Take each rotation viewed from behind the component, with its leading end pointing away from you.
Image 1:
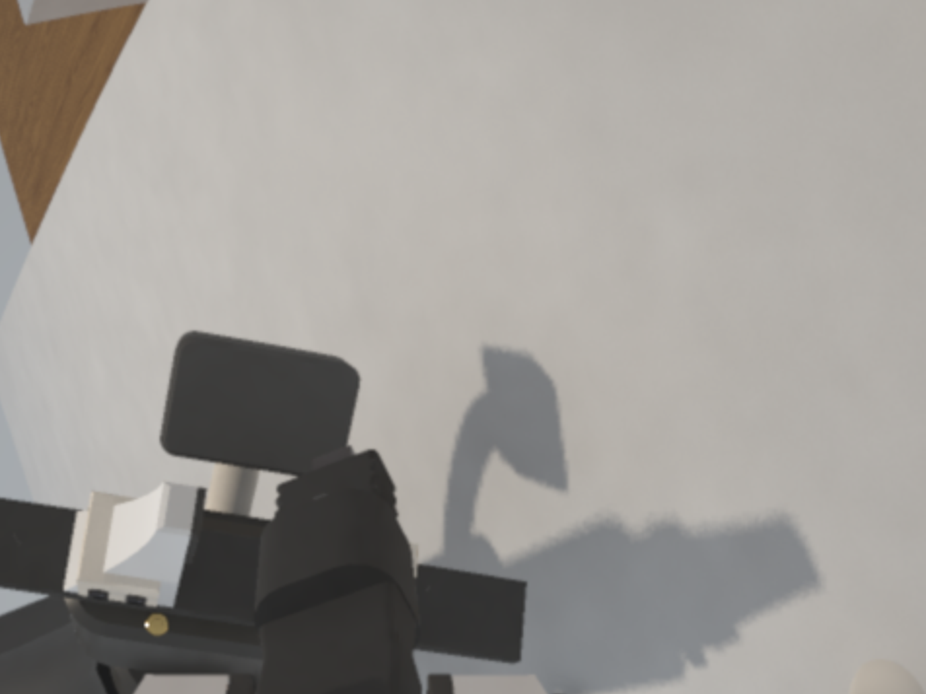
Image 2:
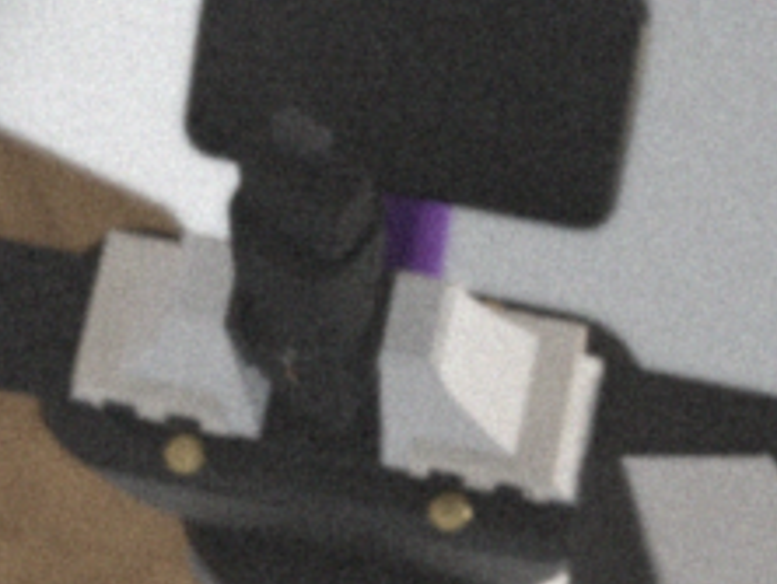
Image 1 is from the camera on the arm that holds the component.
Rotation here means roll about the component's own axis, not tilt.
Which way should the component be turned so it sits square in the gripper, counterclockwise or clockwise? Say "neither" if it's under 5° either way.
Clockwise

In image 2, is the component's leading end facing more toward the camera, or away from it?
Toward

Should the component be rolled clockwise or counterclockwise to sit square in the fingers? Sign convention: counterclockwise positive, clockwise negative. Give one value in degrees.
-24
